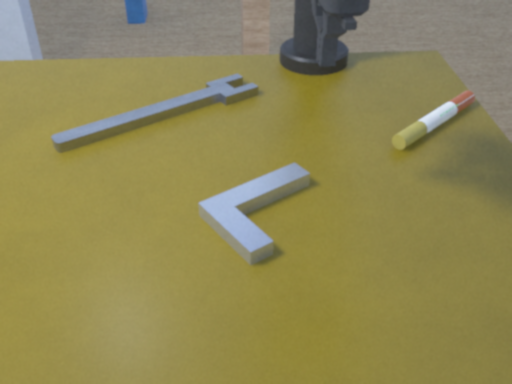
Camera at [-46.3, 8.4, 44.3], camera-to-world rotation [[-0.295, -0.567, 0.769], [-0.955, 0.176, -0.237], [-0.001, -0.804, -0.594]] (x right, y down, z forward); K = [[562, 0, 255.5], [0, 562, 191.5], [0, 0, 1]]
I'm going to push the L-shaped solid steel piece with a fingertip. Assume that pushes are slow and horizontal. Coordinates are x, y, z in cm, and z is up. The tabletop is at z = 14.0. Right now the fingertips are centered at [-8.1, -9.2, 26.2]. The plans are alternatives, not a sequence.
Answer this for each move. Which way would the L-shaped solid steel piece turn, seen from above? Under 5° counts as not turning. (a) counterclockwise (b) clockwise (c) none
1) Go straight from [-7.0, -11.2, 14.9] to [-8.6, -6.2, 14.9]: c
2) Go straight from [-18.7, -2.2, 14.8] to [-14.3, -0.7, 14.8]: b
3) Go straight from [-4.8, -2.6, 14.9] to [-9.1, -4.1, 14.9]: b
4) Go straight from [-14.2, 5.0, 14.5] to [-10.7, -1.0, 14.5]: c
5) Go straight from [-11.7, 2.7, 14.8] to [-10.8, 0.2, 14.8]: c
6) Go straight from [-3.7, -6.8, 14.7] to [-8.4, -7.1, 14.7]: b
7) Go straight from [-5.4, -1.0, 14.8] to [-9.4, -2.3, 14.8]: c
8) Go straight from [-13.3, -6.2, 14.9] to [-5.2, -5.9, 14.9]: a
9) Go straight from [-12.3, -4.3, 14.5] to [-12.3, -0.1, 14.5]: b
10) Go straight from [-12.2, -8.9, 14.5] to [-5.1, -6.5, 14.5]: a
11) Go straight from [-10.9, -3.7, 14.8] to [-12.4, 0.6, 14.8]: b
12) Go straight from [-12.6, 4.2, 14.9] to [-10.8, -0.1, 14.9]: c
